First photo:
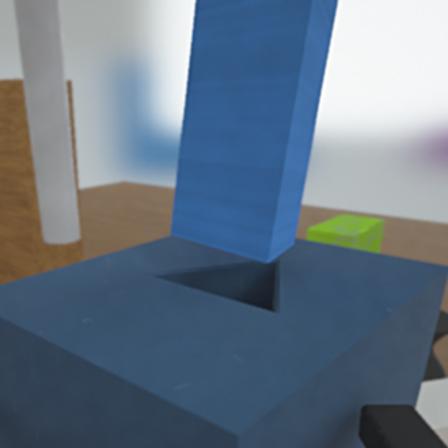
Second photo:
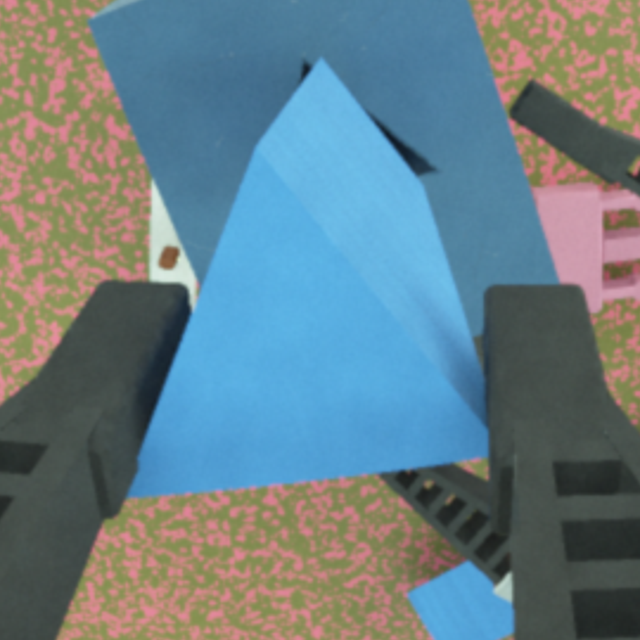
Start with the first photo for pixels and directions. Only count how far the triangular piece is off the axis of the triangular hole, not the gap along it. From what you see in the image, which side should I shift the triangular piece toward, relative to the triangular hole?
The left

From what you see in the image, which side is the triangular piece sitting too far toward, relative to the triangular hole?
The right

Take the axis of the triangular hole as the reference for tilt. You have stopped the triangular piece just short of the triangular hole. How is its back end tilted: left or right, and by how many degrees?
Right, 4.8°

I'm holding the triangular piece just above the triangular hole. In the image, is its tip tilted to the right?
No

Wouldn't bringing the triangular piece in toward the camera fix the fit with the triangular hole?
Yes

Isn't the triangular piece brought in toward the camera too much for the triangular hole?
No

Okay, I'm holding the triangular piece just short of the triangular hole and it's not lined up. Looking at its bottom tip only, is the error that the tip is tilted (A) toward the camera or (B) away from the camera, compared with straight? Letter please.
A
